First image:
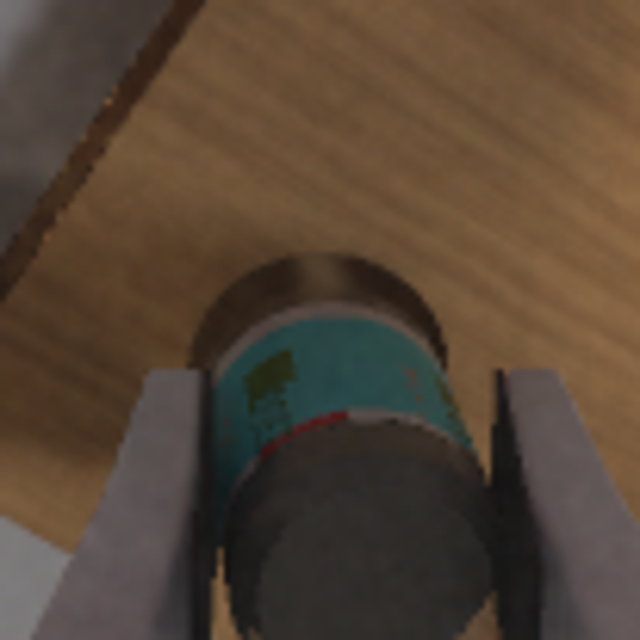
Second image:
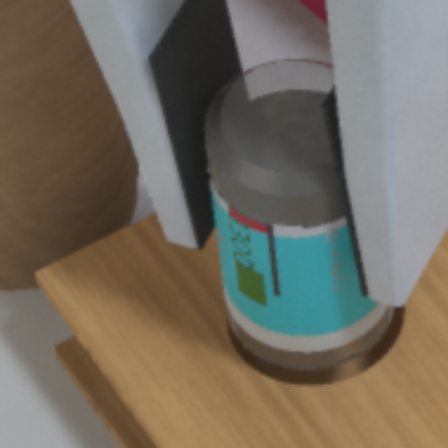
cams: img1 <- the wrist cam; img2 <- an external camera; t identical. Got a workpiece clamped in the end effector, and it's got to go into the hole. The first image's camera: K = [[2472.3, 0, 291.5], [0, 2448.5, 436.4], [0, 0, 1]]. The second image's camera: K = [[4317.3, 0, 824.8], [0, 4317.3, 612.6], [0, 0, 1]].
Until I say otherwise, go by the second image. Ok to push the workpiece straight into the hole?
Not yet. Swing the workpiece's rear end 2.3° left, pivoting on its leading end. Shift the workpiece 0.9 mm away from the camera. Then push it straight in.
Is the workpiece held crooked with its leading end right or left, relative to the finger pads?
Left
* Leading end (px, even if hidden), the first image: (319, 393)
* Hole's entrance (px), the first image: (318, 375)
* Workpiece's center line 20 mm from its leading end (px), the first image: (345, 487)
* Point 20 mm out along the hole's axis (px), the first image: (332, 467)
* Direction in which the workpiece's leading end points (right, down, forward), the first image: [-0.09, -0.39, 0.91]
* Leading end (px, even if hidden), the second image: (311, 312)
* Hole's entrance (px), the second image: (315, 314)
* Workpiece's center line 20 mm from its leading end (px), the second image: (301, 215)
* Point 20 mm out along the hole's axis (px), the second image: (299, 216)
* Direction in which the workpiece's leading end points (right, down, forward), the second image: [-0.04, 0.54, 0.84]
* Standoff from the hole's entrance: 1.8 mm
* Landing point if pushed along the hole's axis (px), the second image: (312, 320)
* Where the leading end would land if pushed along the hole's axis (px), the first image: (318, 386)
